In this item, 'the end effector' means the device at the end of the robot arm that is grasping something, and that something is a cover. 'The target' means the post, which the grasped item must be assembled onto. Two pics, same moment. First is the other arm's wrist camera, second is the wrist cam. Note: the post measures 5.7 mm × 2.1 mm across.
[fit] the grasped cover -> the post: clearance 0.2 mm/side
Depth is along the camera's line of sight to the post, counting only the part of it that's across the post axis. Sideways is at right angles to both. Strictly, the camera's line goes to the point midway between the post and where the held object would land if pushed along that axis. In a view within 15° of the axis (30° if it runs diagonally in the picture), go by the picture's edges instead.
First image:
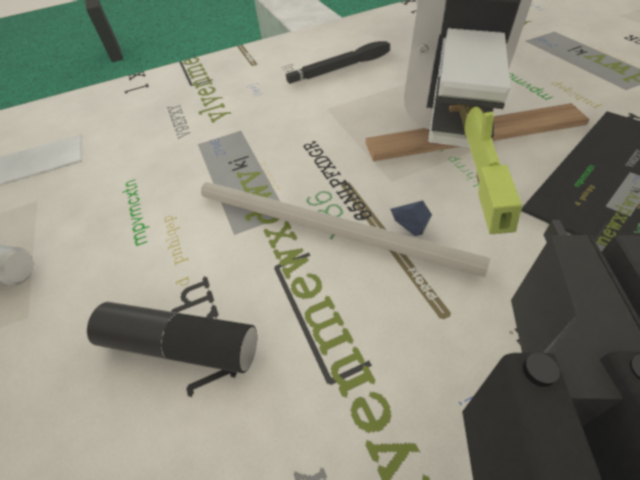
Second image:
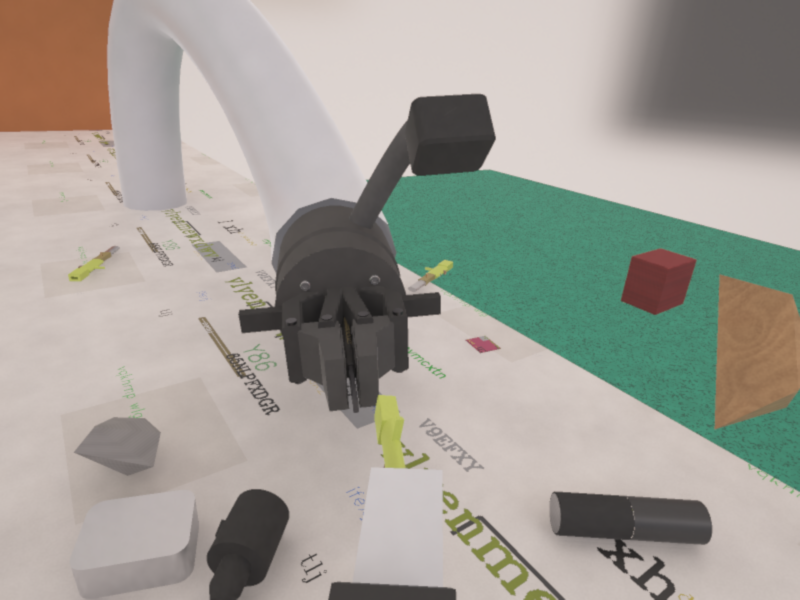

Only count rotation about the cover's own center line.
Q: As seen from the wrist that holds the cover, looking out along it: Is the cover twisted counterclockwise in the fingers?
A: no
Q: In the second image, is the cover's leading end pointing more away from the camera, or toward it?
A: away
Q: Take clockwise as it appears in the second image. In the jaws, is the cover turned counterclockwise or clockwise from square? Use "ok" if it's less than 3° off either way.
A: clockwise
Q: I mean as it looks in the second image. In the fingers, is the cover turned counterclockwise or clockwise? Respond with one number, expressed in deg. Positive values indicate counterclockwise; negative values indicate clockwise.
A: -11
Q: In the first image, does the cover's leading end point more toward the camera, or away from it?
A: toward
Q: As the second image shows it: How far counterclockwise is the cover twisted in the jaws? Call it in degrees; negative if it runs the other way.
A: -11
